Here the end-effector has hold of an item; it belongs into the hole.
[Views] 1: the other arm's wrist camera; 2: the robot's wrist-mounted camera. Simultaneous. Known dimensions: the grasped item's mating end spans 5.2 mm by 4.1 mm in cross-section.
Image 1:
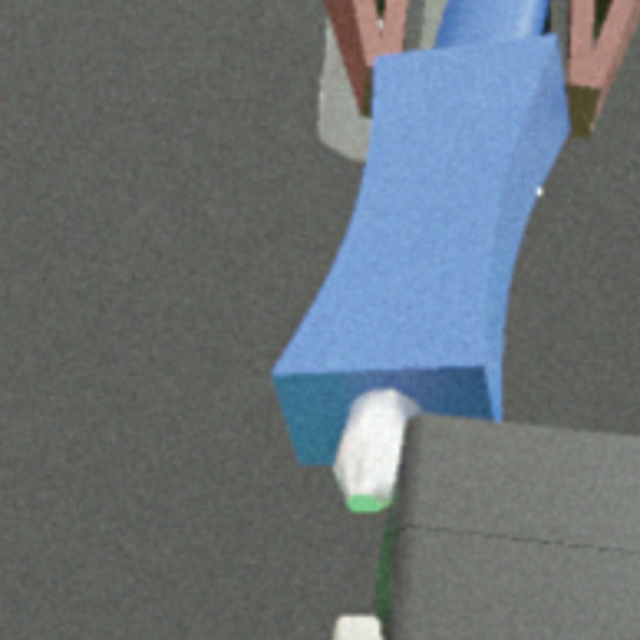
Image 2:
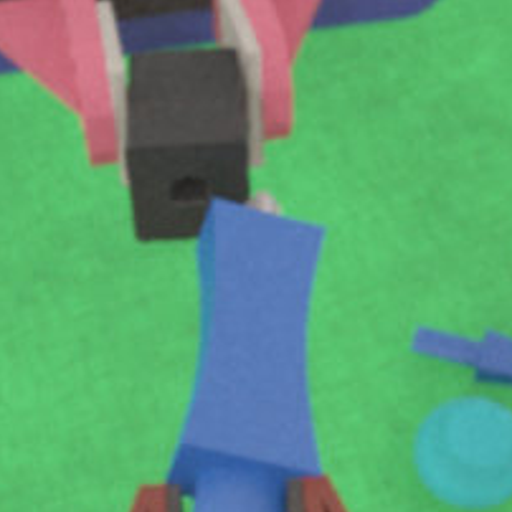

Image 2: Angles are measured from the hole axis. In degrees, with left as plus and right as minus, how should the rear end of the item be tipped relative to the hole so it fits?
-6.8°
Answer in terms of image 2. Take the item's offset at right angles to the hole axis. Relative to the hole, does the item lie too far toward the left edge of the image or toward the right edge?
It lies too far toward the right edge.
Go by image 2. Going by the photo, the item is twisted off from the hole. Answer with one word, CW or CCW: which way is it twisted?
CW
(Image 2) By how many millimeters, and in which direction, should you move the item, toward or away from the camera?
1 mm toward the camera
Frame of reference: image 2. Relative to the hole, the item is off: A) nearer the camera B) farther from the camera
B
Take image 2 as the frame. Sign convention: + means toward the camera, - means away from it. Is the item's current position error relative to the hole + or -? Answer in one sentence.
The error is -.
